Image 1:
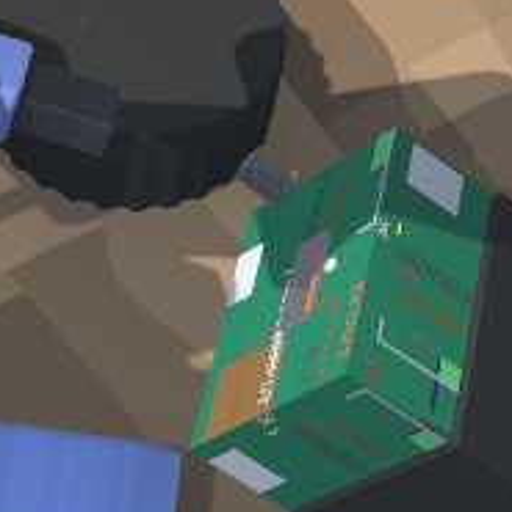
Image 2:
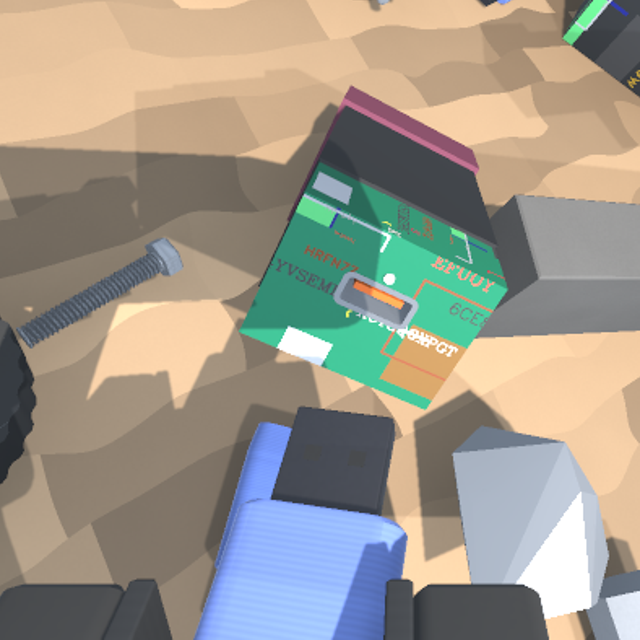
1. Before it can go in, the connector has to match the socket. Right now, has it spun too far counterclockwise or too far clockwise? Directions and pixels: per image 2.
counterclockwise
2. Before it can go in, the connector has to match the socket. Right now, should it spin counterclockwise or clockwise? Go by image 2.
clockwise
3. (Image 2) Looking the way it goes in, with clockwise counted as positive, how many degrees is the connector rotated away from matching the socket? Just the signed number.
-27.8
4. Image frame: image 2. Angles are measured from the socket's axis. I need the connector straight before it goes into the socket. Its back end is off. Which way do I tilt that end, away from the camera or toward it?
Toward the camera.
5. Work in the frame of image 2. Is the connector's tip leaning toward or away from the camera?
It's leaning toward the camera.
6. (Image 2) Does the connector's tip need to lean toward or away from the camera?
It needs to lean away from the camera.
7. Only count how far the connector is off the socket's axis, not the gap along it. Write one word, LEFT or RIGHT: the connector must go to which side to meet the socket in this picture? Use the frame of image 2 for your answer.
RIGHT
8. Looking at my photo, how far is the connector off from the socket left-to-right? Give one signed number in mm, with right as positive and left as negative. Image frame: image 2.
-2.0 mm
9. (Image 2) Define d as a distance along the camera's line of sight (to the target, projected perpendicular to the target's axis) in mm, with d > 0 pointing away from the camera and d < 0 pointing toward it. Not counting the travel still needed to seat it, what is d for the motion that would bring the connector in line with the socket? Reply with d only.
2.3
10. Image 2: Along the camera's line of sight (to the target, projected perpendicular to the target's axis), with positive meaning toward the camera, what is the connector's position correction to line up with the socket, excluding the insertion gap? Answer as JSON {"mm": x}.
{"mm": -2.3}
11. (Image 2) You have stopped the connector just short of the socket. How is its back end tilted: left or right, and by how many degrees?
Left, 5.6°
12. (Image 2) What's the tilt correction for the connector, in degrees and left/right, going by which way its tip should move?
5.6° left
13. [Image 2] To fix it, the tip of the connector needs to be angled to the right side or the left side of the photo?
It needs to be angled to the left side.
